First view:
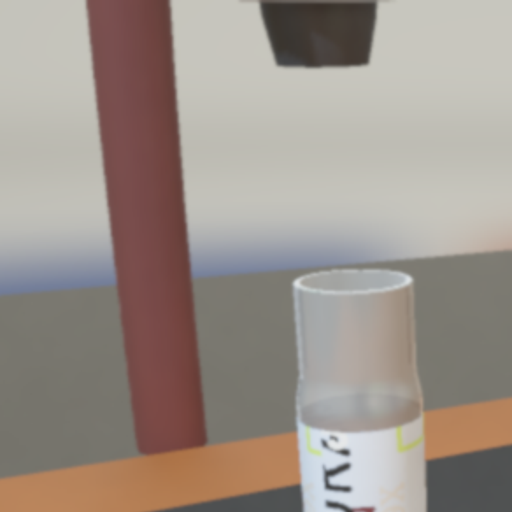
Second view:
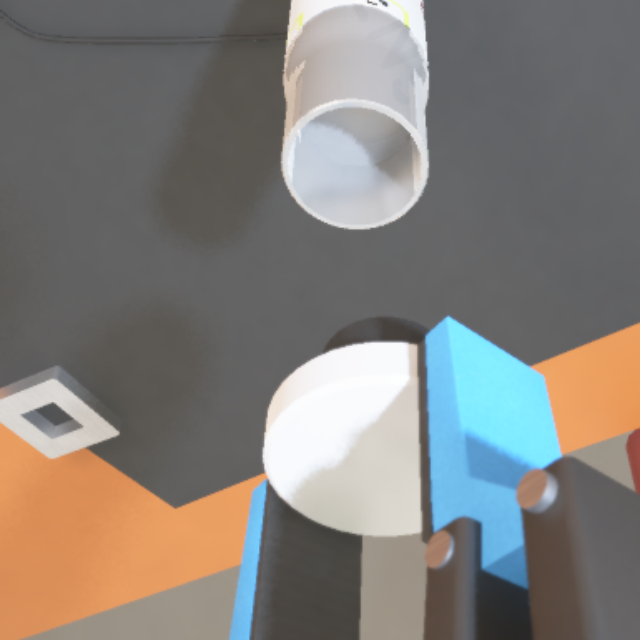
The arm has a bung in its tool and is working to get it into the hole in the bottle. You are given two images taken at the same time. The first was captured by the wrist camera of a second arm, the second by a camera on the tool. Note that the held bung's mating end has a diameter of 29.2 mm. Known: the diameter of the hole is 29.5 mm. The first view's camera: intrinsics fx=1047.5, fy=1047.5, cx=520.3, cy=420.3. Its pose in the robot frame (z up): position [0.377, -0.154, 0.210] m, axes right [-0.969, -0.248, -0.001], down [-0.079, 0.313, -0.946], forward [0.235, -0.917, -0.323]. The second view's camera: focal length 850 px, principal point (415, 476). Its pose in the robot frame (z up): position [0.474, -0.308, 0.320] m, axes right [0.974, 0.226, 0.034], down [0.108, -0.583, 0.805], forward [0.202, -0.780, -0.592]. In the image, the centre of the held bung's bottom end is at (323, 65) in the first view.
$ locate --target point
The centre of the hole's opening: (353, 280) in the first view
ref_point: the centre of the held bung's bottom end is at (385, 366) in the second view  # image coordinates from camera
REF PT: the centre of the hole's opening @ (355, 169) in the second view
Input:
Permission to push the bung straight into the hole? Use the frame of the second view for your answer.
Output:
Not yet. Swing the bung's rear end 3° to the far side, pivoting on its leading end. Move the bung 0.59 cm left and 0.40 cm to the near side. Then push it straight in.
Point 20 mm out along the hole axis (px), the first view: (349, 206)
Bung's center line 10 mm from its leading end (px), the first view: (320, 23)
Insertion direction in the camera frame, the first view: [0.00, 0.95, 0.32]
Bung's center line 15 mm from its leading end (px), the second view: (385, 425)
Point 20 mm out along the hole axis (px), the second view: (354, 227)
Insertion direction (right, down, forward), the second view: [-0.03, -0.81, 0.59]
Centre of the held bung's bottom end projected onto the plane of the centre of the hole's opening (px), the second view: (382, 185)
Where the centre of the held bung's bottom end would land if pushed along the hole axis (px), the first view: (335, 277)
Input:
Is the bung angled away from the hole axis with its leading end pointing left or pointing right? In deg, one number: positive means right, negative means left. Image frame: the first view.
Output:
1
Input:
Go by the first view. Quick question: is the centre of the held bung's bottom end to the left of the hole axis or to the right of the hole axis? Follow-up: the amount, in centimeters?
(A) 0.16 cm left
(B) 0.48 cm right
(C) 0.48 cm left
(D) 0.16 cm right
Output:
C
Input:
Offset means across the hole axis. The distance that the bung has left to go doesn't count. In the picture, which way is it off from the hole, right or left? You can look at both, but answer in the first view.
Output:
left
